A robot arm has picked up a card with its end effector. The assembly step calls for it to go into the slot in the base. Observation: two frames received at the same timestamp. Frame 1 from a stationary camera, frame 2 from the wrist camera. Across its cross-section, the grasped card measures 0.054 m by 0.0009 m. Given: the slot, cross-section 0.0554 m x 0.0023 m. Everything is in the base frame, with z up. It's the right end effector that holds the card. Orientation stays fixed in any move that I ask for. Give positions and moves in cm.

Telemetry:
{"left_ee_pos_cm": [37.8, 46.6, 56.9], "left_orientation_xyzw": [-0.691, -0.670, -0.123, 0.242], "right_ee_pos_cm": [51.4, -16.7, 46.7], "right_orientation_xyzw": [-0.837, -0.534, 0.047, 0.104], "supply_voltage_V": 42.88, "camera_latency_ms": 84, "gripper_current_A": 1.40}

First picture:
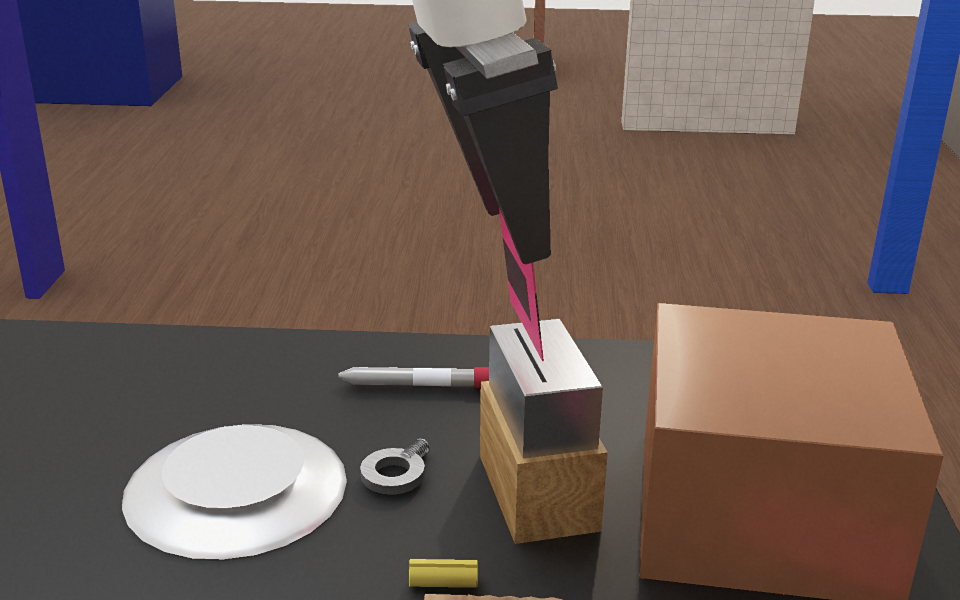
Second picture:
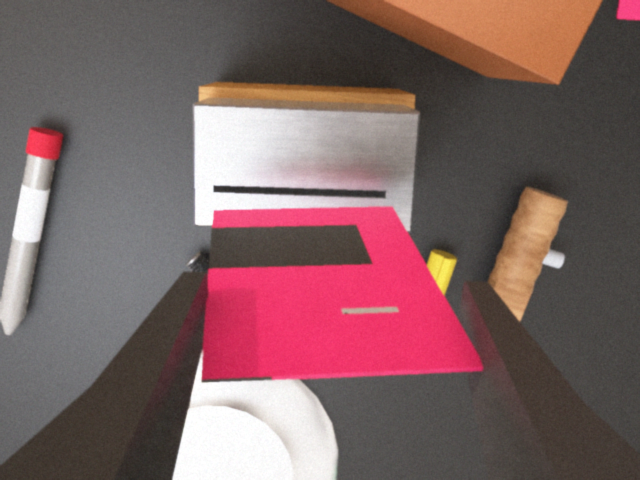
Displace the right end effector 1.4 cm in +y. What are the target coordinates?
[51.4, -15.3, 46.7]

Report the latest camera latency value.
84 ms
